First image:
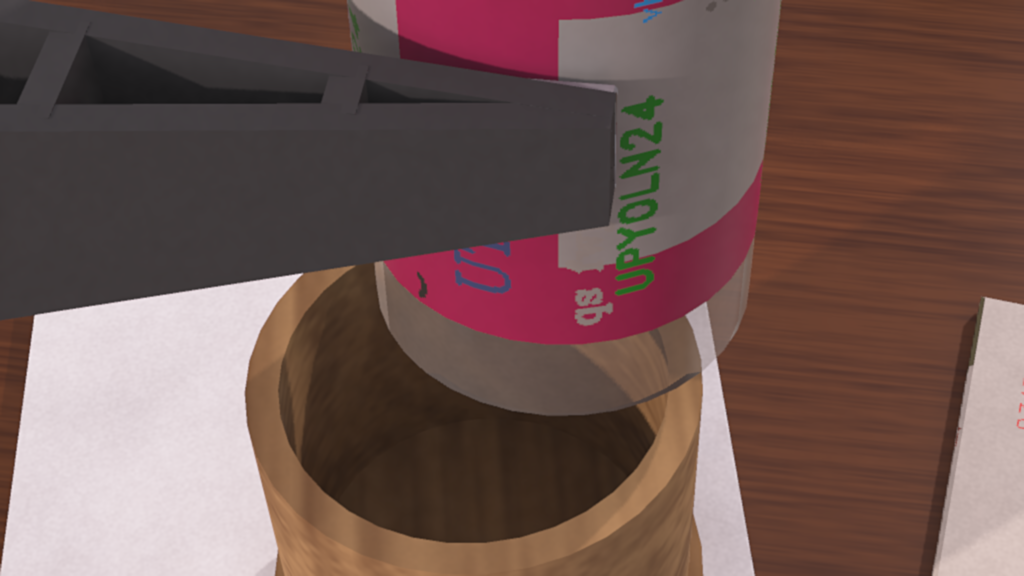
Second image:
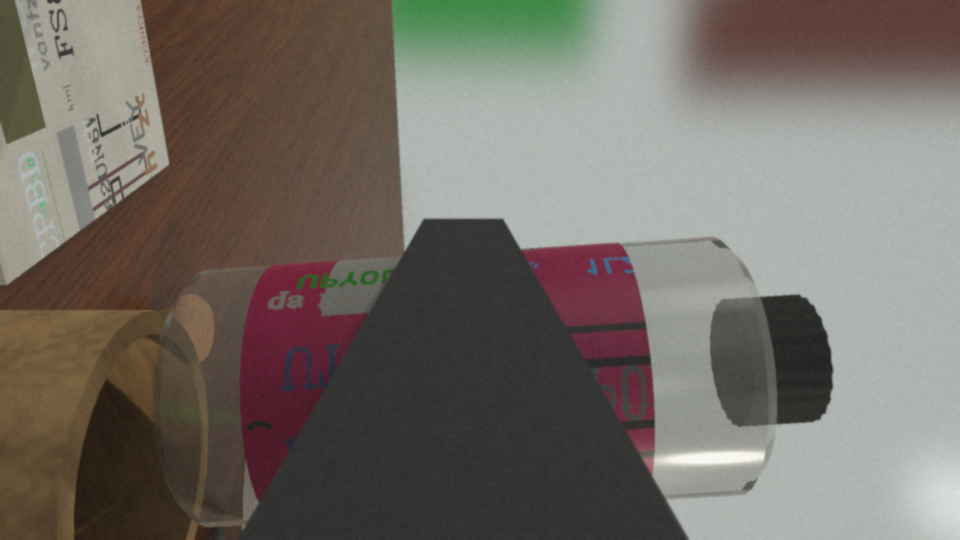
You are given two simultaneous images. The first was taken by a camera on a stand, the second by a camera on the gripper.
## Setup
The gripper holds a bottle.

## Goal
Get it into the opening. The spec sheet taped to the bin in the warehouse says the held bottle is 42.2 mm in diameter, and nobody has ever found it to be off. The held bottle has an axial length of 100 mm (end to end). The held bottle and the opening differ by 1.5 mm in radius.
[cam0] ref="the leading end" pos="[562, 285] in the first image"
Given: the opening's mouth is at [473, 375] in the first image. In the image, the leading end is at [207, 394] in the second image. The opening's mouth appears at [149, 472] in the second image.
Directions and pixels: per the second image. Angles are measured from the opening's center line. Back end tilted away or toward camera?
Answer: toward

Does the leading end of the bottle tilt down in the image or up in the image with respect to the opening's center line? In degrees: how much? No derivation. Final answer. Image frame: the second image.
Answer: 3° down

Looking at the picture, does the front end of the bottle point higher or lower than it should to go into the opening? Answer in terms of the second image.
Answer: lower

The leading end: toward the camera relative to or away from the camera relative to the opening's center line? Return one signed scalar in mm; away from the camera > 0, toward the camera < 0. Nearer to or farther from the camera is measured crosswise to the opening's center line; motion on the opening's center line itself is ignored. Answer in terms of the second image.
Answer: 0.7

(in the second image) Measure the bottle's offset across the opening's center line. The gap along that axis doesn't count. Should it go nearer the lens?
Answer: Yes

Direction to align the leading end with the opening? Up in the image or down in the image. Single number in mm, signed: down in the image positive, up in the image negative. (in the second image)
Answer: 12.4
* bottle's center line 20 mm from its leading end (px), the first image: [562, 154]
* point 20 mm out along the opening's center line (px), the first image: [464, 263]
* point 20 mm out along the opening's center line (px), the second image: [273, 471]
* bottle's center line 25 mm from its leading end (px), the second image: [354, 385]
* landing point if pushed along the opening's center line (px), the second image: [159, 394]
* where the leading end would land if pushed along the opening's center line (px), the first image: [563, 328]
